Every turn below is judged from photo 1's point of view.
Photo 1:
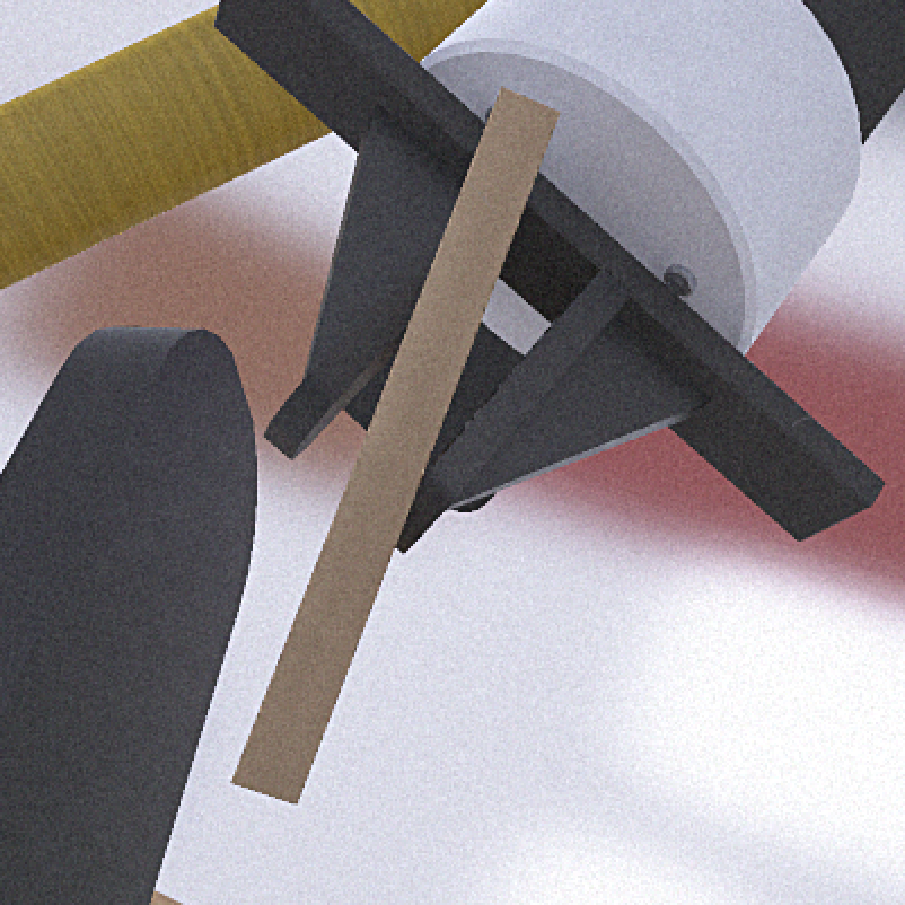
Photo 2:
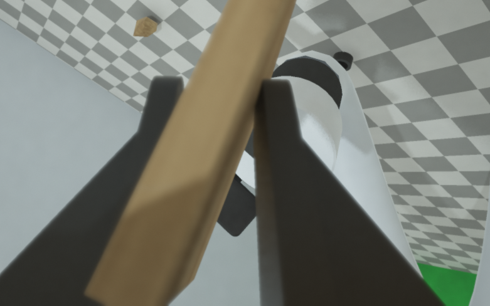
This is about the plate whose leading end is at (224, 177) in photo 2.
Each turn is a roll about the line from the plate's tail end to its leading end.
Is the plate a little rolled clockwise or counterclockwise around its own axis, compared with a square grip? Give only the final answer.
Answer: counterclockwise

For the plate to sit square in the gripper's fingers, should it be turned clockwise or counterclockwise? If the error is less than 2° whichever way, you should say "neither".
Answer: clockwise

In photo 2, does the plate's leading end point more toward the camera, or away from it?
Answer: away
